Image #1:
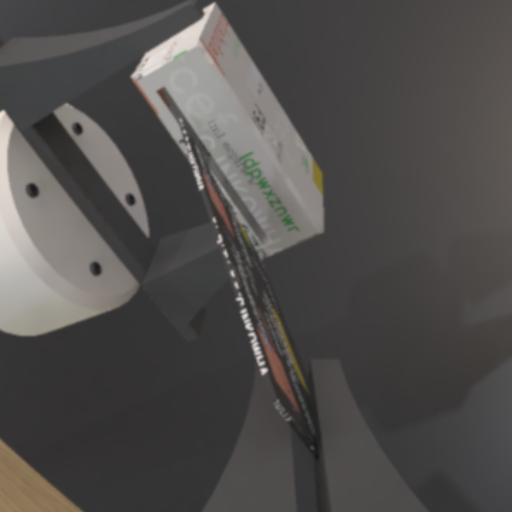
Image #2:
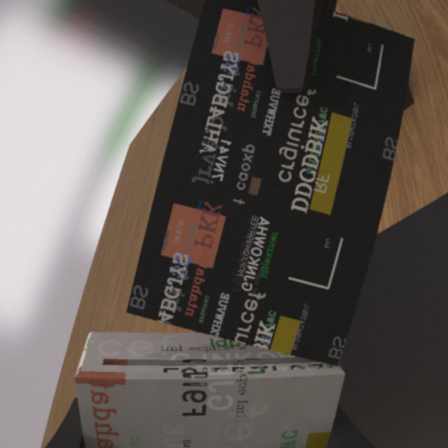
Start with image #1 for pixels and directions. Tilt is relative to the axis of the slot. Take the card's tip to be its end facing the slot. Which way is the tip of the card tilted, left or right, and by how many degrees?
Left, 19 degrees
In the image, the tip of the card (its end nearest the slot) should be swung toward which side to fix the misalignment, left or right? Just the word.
right
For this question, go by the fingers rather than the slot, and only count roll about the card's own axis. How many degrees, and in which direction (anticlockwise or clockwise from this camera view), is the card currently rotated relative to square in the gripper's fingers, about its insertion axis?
22°, anticlockwise
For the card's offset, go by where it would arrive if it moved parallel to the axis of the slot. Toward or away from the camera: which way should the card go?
Toward the camera
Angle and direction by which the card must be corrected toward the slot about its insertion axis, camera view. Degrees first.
8° counterclockwise
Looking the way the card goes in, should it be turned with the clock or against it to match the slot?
Against it
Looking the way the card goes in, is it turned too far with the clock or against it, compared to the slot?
With it
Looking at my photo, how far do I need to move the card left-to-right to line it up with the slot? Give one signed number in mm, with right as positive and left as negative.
-2.9 mm
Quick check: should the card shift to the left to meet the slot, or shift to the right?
It should shift to the left.
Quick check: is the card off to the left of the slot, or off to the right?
It's off to the right.
